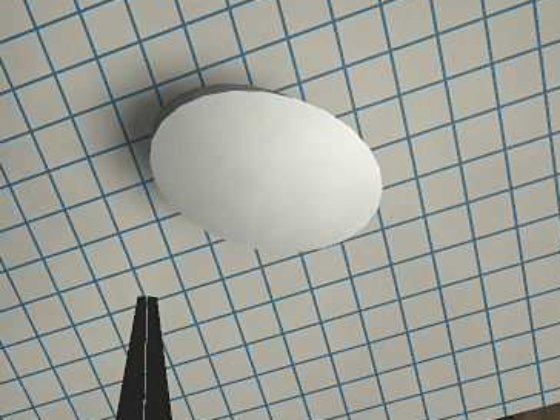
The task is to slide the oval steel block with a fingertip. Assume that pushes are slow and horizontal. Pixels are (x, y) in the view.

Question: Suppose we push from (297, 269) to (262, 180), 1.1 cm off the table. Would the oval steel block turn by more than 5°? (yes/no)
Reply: no
